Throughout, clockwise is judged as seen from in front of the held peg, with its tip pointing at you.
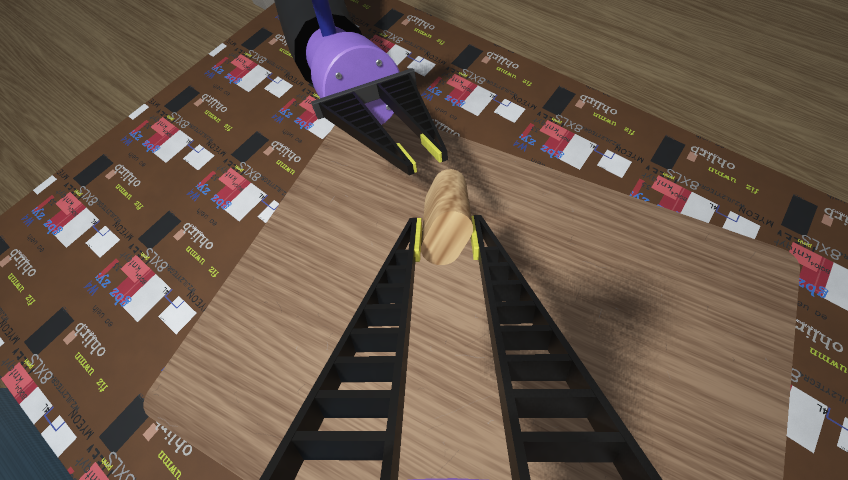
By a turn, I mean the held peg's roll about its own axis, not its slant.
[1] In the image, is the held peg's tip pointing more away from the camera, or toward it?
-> Away
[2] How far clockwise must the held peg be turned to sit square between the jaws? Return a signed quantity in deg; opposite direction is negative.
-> 28
